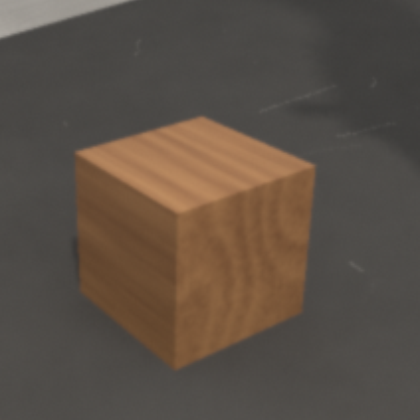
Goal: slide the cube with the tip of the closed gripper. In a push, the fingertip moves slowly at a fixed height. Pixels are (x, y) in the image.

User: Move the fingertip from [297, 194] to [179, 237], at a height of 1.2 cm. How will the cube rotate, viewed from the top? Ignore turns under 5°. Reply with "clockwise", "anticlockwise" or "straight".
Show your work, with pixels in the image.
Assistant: In the image, it goes mostly left.
The center of mass is at [189, 233]. Projected to the push's height, it's at [188, 270].
The push's line passes above the center of mass.
Pushing left, above the center of mass, turns it counterclockwise.
Answer: anticlockwise
